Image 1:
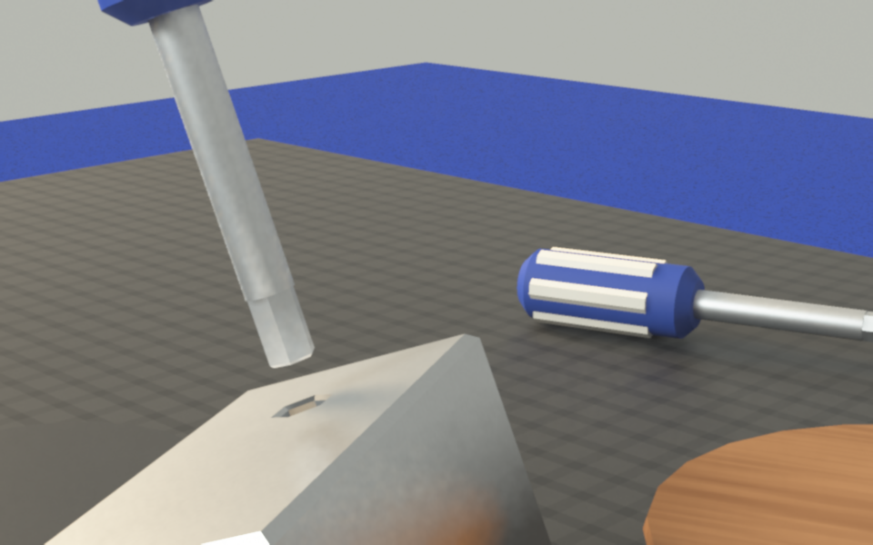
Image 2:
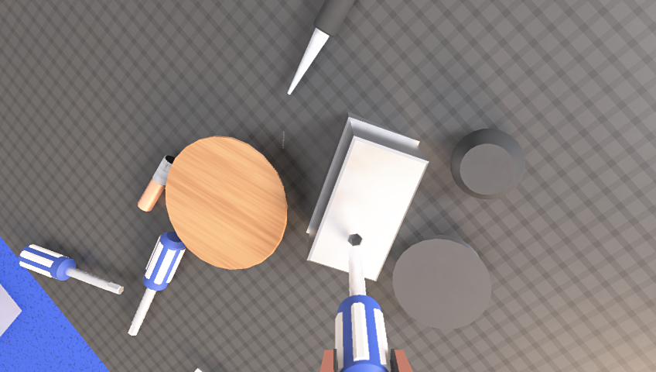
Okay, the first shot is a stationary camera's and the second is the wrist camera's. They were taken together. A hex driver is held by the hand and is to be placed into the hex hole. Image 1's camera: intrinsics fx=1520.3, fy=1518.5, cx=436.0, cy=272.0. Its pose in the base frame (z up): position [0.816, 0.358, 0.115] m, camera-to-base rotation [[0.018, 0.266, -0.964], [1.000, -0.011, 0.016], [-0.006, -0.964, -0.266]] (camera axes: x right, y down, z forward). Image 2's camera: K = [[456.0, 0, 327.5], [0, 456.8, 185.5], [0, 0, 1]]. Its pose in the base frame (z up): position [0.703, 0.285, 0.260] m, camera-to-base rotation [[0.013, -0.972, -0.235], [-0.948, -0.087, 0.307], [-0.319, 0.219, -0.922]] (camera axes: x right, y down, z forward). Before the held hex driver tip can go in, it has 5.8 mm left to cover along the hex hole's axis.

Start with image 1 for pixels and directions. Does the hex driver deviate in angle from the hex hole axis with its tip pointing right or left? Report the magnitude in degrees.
left, 1.1°
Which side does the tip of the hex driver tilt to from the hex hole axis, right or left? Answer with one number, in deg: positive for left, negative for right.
1.1
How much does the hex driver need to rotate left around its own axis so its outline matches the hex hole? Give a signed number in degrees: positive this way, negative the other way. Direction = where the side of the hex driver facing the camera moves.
19.2
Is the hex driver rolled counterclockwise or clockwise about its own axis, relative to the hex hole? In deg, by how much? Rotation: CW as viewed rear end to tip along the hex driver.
counterclockwise, 19.2°
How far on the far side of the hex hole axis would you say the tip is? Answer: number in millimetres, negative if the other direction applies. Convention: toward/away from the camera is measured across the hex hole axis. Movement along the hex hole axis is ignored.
3.5
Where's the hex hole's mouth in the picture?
(301, 405)
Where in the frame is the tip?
(293, 359)
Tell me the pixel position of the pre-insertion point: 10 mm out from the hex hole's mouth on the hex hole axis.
(277, 338)
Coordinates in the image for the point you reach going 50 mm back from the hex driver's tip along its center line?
(172, 11)
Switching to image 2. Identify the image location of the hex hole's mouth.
(355, 240)
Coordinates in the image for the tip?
(354, 251)
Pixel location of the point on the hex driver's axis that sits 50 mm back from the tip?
(358, 309)
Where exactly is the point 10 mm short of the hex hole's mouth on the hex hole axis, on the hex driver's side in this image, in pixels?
(356, 249)
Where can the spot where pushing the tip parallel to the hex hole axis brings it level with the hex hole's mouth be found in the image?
(354, 246)
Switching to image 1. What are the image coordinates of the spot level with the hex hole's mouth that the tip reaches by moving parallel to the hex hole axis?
(307, 398)
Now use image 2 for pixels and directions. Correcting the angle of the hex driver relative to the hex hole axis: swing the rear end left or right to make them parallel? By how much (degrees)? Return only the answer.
right, 1.1°
